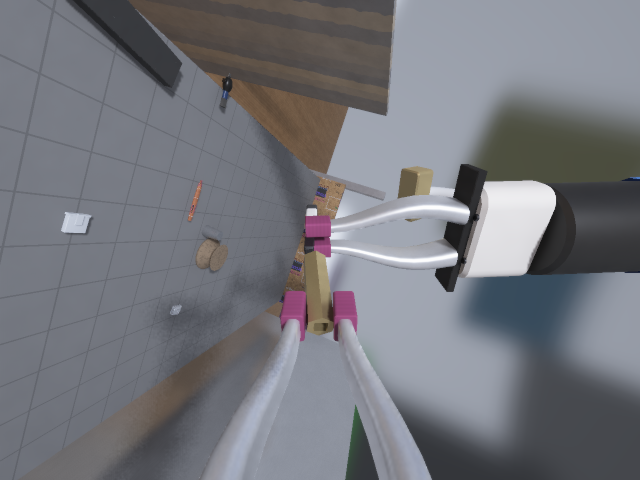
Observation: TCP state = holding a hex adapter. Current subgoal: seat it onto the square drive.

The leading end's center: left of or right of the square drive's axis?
Right

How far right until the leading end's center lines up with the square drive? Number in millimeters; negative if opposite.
-3.6

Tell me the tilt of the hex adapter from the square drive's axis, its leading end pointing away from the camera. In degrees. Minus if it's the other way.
-11

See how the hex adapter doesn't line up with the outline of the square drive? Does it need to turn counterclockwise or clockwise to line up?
counterclockwise

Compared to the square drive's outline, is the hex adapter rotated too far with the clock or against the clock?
with

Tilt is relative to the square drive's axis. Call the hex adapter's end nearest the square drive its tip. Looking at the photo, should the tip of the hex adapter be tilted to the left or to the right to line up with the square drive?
To the right.

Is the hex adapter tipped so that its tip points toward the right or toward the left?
Its tip points toward the left.

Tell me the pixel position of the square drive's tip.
[308, 251]

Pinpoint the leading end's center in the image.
[314, 259]

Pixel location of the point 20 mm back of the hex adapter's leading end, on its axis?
[316, 283]

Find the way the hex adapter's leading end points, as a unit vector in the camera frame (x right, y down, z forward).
[-0.08, -0.62, 0.78]

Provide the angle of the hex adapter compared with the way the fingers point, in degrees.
12

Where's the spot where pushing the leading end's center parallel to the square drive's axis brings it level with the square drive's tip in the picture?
[314, 250]

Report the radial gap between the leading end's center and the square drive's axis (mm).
3.8
